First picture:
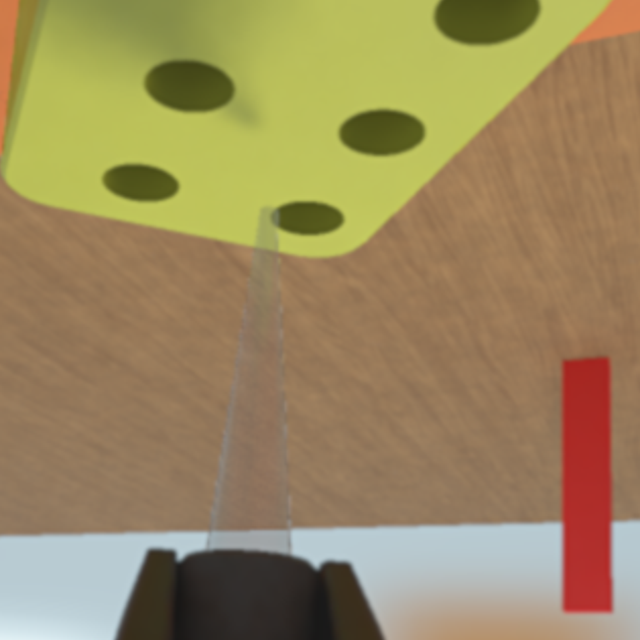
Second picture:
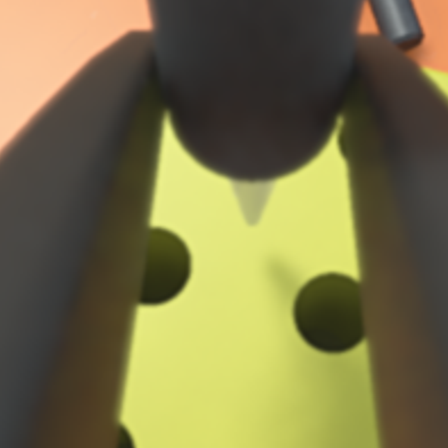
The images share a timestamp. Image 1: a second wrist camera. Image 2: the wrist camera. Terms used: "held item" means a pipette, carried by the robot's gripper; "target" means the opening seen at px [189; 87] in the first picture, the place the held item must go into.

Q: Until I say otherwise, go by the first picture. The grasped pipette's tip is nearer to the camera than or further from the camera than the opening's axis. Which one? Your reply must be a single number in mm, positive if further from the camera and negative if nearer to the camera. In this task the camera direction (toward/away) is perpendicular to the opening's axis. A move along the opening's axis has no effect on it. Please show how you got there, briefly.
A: Tip at [268, 210], opening at [189, 87]
Gap along the axis ≈ 10.3 mm
Pushed straight in, it lands at [272, 141]
Its miss has a component of 47.4 px further from the camera
Scale that way ≈ 4.2 px/mm
Offset = 47.4 / 4.2 = 11.3 mm
Answer: 11.3
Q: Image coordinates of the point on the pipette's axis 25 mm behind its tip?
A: [258, 385]
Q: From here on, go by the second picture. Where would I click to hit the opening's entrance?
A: [333, 312]
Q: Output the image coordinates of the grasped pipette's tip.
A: [252, 218]
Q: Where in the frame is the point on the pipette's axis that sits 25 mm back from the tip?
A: [253, 166]
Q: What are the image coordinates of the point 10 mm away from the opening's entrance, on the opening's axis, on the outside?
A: [338, 298]
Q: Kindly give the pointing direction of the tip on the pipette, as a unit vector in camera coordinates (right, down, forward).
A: [-0.07, 0.40, 0.91]
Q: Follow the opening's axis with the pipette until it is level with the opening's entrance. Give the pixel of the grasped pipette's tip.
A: [252, 236]
